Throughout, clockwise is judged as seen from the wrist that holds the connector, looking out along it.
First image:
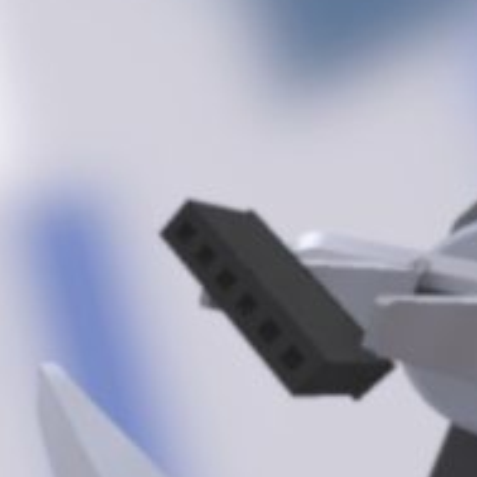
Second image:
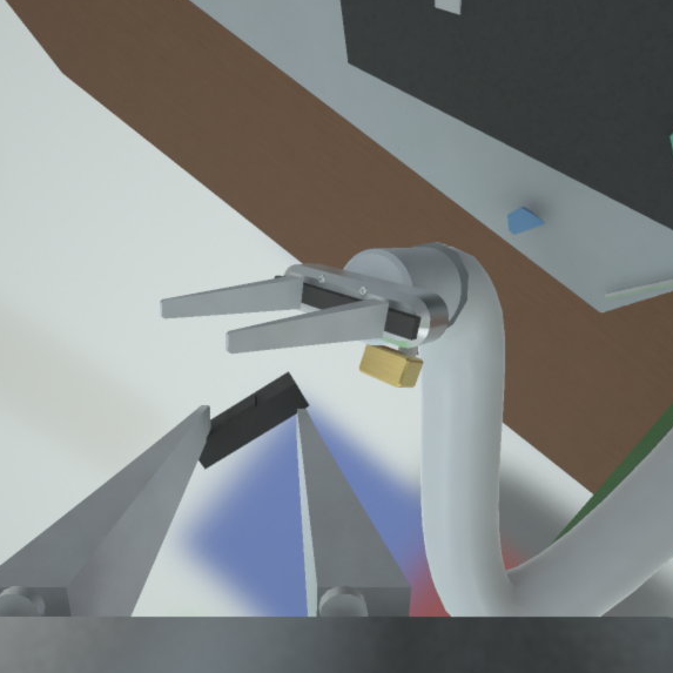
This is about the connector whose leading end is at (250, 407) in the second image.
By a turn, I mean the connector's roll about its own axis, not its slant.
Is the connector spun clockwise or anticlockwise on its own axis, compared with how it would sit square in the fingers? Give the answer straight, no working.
anticlockwise

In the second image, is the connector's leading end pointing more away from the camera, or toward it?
away

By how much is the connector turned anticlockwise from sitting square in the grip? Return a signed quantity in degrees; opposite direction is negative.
32
